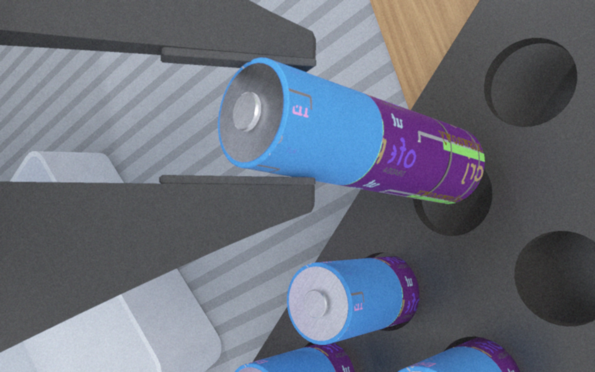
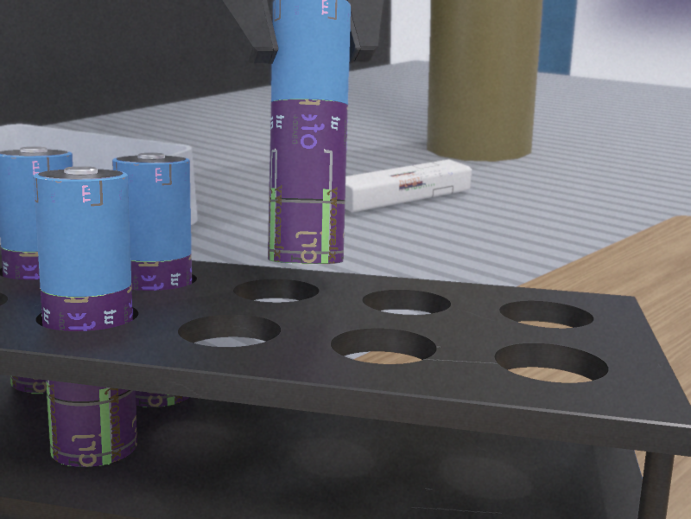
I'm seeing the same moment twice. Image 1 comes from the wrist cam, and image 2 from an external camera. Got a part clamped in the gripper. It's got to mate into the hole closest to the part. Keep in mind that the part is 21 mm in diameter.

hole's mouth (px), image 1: (450, 194)
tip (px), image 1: (449, 165)
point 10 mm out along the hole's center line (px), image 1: (436, 192)
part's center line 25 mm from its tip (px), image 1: (394, 151)
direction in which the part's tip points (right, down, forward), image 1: [0.72, 0.12, 0.68]
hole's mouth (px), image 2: (276, 290)
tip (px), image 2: (305, 261)
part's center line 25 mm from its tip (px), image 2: (307, 170)
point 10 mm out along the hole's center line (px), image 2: (276, 255)
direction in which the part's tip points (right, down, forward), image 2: [-0.03, 1.00, 0.07]
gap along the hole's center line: 8.4 mm
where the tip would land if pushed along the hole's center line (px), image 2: (305, 290)
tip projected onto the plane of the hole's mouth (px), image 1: (461, 168)

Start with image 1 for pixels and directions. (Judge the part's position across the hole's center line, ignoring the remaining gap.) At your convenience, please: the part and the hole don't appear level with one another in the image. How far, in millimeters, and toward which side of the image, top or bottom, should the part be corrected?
Toward the bottom, 7.8 mm

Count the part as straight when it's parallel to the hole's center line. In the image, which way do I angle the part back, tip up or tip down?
Tip up

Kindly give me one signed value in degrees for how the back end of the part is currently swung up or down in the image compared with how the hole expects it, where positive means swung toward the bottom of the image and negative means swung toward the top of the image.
-2°

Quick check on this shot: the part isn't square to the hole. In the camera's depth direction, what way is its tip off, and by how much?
Toward the camera, 9°

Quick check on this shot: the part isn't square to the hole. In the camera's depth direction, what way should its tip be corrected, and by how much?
Away from the camera, 9°

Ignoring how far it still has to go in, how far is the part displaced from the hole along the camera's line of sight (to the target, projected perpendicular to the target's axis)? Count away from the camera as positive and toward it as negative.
-1.7 mm

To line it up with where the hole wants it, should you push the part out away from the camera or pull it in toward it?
Push out

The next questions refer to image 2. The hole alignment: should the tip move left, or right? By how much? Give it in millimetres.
8.0 mm left
